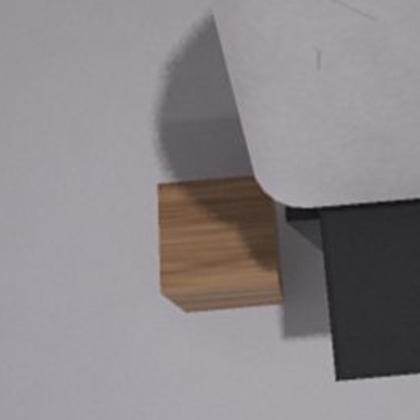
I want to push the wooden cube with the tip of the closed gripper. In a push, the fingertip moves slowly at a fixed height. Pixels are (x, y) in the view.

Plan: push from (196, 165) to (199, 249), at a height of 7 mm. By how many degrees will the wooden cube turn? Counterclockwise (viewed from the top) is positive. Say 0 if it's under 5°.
29
